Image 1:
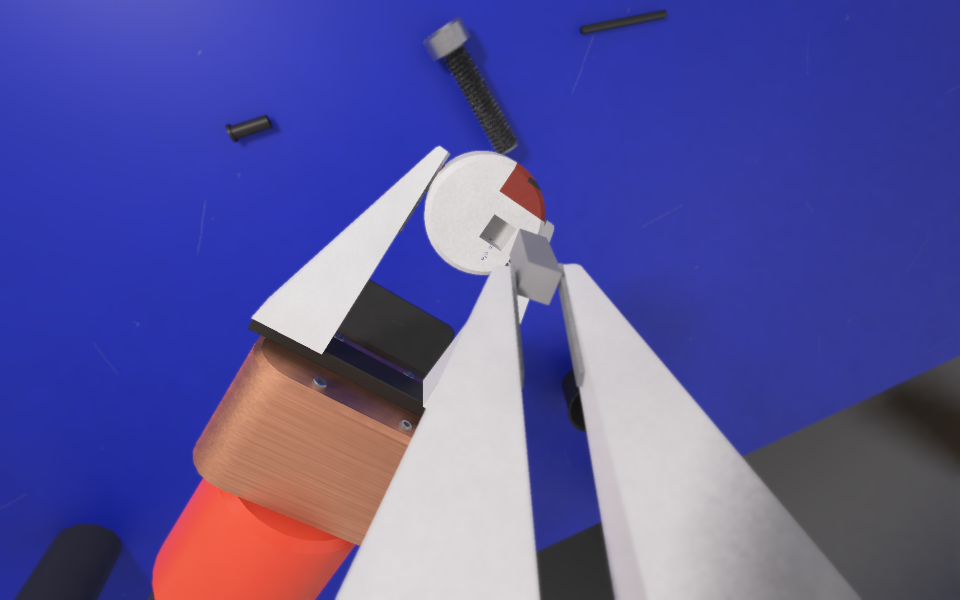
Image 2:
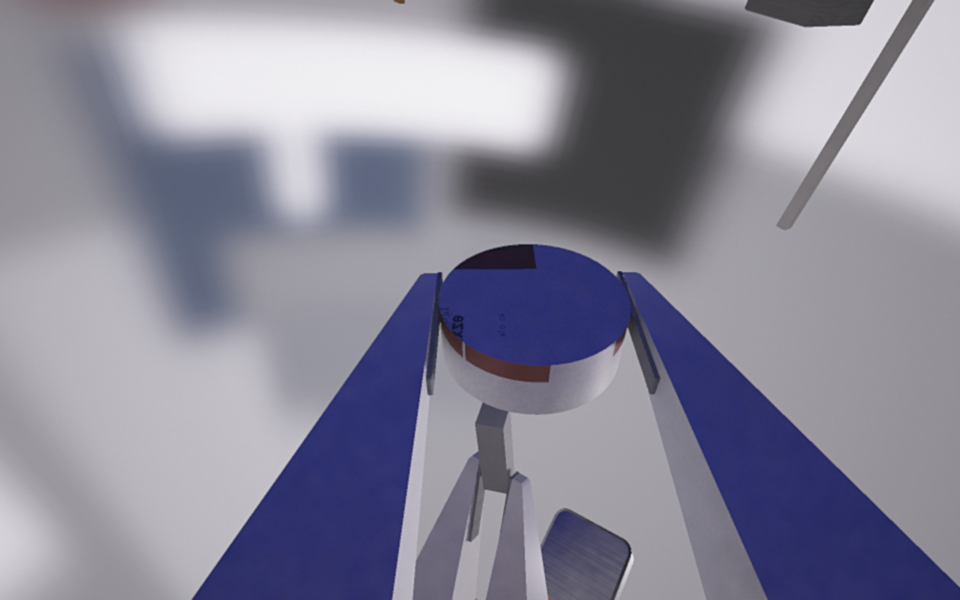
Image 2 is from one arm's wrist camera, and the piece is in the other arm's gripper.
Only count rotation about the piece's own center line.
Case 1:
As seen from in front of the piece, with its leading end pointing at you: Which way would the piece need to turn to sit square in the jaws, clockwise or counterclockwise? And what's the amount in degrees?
Clockwise, 20.8°

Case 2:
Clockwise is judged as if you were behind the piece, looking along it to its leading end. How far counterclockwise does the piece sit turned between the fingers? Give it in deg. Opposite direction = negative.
-20.8
